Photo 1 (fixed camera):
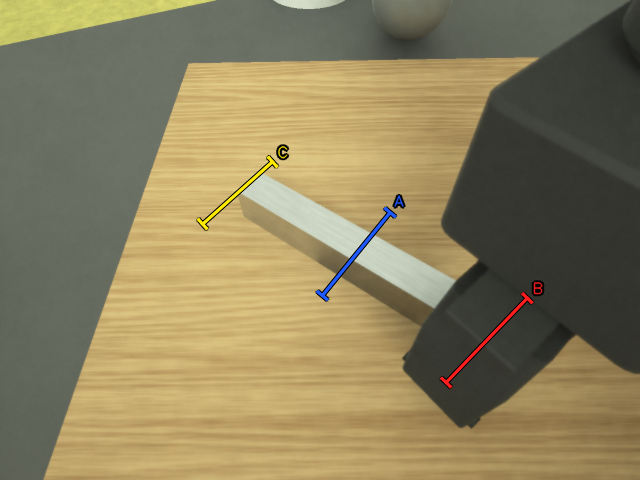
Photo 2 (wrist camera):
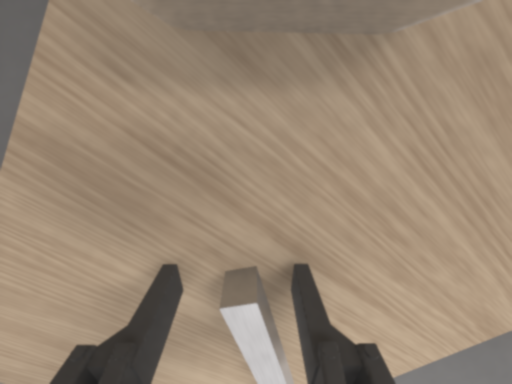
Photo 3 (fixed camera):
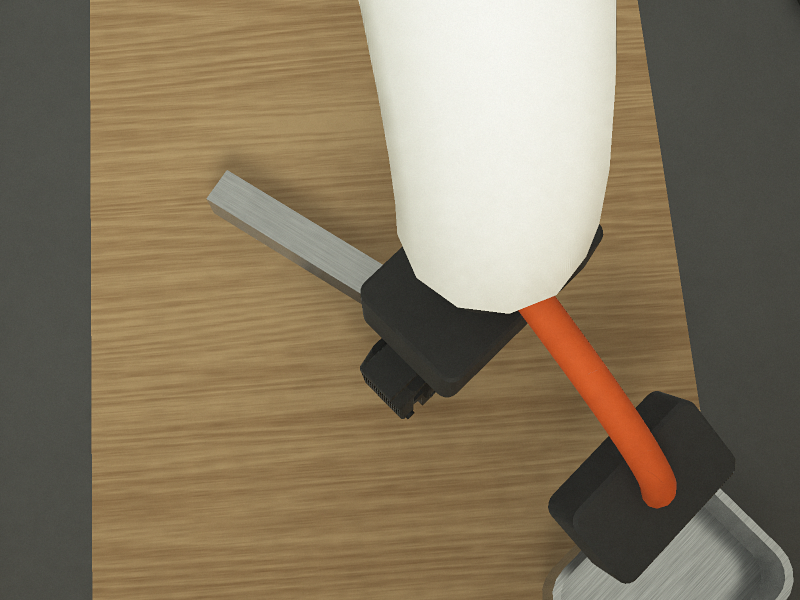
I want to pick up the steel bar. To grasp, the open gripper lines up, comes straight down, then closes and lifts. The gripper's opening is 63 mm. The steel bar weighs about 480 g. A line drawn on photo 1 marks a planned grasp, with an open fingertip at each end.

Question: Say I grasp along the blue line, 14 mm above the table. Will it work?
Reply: Yes
